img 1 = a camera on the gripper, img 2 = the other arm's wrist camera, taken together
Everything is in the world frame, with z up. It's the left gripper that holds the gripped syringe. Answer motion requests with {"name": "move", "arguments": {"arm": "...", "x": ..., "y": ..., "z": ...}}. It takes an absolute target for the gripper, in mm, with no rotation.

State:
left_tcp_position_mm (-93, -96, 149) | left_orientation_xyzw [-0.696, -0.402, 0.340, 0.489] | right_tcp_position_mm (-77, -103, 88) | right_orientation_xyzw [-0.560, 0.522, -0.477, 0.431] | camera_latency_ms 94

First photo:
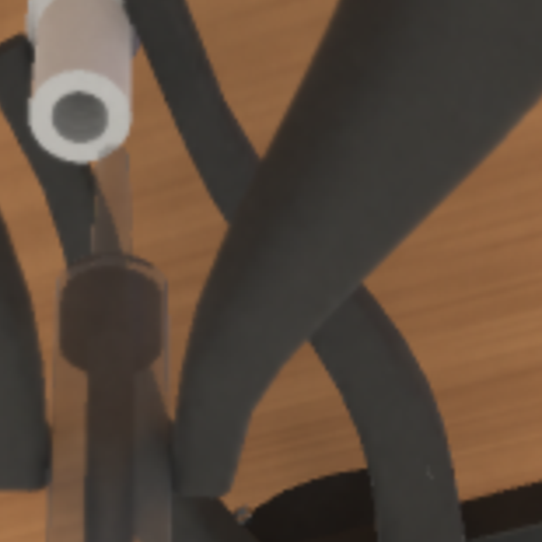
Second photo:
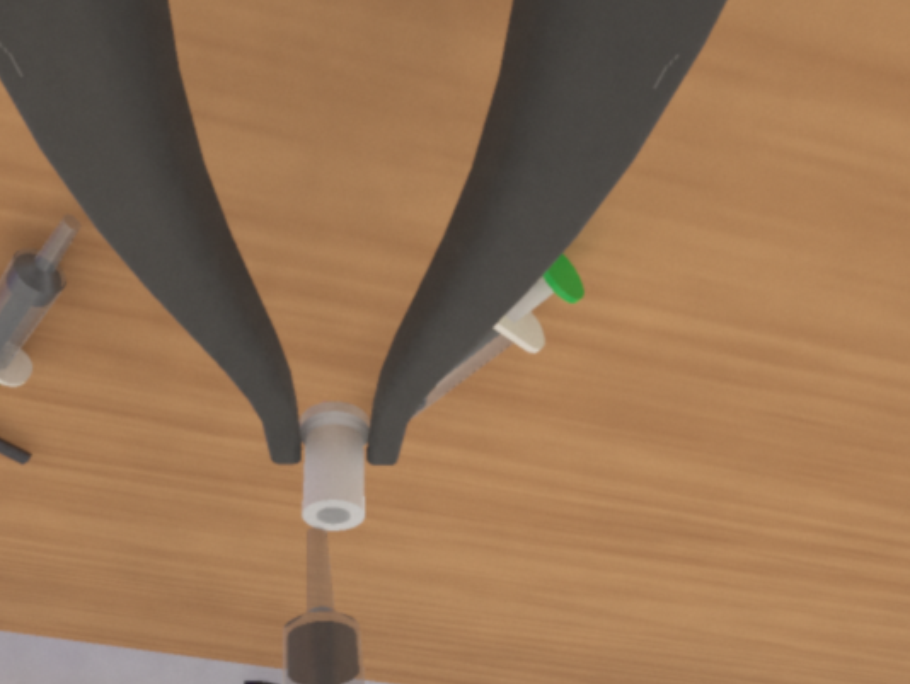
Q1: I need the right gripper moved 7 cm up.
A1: {"name": "move", "arguments": {"arm": "right", "x": -77, "y": -103, "z": 158}}
